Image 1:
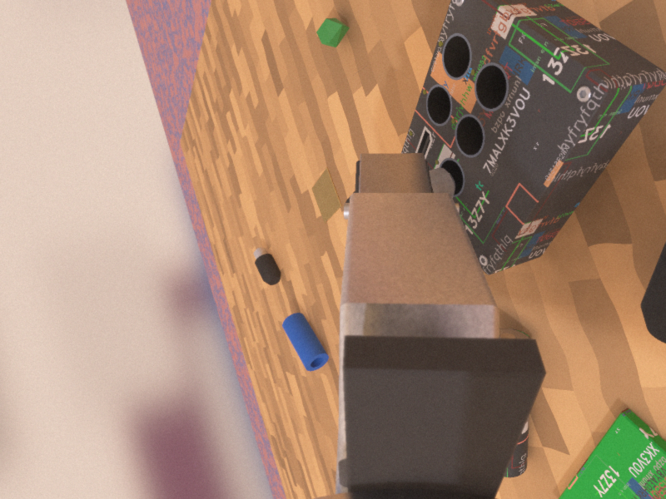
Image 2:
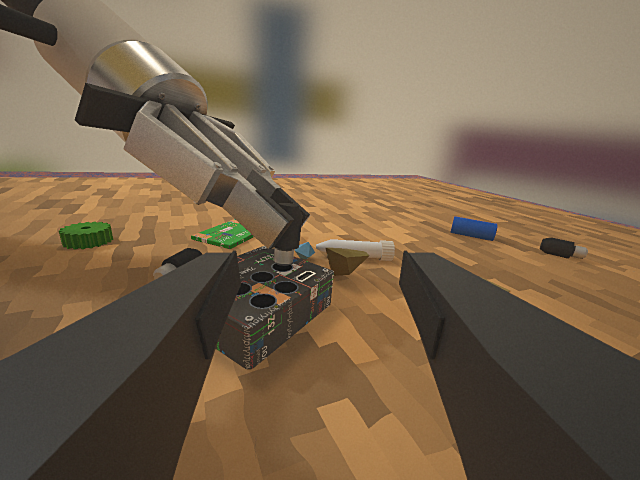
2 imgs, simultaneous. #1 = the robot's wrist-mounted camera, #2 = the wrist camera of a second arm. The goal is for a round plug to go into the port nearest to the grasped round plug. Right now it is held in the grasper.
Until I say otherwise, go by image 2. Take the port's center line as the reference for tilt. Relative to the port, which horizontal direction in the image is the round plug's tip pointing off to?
Left

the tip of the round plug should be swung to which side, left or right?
right

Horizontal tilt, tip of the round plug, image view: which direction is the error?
Left

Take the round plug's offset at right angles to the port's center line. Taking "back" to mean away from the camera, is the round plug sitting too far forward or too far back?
too far back

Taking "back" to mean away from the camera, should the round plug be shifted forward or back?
forward

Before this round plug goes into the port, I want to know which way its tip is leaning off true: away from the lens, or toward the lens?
Toward the lens
